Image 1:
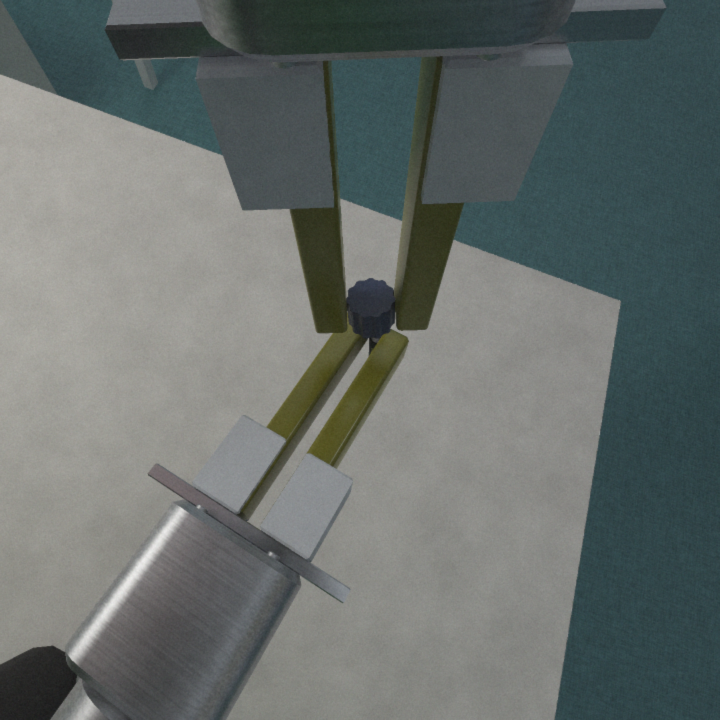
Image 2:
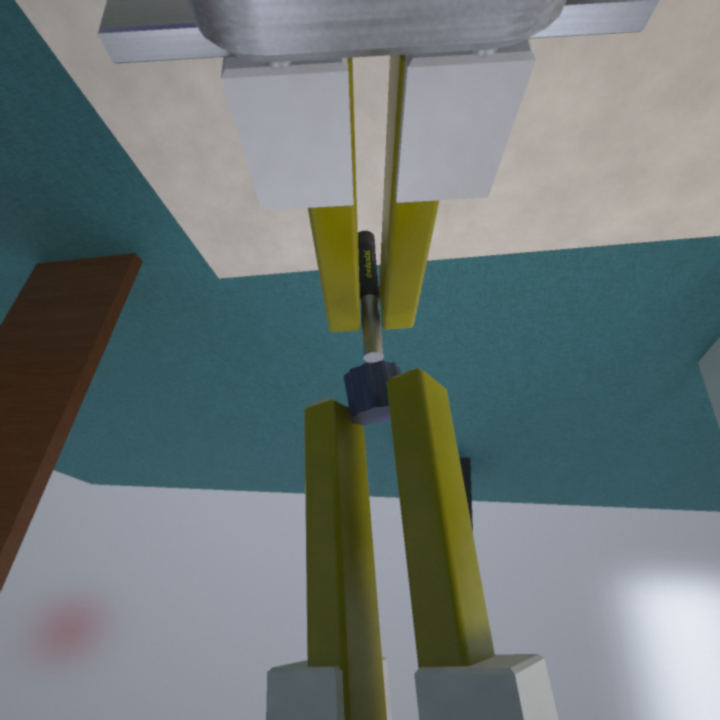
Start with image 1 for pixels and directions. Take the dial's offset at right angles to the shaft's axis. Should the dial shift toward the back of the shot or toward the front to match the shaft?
Toward the back

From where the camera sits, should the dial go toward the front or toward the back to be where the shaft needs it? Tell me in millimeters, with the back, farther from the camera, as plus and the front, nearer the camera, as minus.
+11.1 mm

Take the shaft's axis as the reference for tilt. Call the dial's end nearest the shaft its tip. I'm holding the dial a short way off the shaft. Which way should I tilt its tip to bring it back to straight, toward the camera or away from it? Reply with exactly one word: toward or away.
away

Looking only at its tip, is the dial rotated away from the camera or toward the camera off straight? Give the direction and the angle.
Toward the camera, 9°

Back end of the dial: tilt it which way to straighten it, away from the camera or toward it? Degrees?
Toward the camera, 9°

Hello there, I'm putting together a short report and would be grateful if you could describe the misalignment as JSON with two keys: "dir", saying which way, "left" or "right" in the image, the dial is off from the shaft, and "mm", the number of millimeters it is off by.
{"dir": "left", "mm": 3.5}

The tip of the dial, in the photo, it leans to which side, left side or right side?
right
